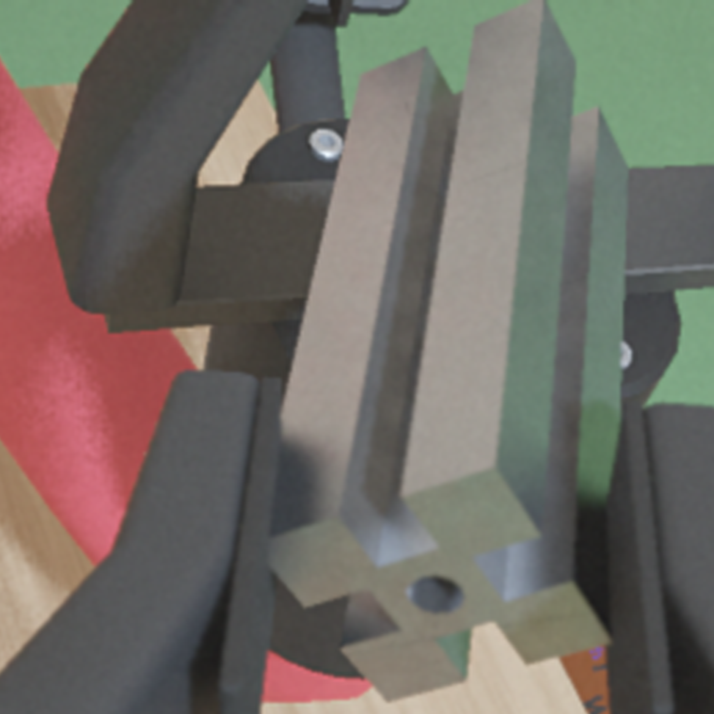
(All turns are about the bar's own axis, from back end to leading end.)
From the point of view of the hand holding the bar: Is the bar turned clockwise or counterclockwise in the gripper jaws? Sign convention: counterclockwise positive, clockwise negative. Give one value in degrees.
32
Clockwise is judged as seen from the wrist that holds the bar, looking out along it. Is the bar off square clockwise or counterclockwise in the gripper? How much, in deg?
32° counterclockwise
